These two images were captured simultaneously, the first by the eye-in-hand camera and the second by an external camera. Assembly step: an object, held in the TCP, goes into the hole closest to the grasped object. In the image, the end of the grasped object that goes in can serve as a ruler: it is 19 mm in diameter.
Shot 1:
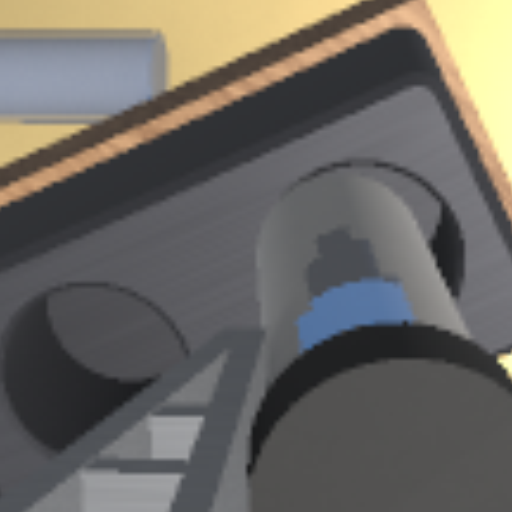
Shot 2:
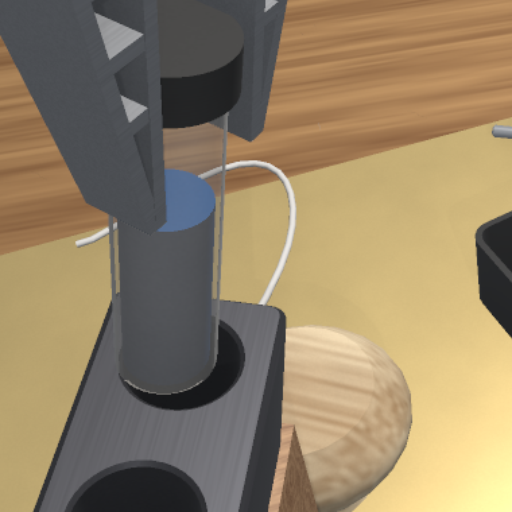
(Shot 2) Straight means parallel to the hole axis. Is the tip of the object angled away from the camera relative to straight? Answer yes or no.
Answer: no
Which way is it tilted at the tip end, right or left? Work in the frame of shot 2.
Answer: left
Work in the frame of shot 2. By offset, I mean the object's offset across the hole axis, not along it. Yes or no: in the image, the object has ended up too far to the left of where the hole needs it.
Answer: Yes
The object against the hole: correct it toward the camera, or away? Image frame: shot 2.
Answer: away
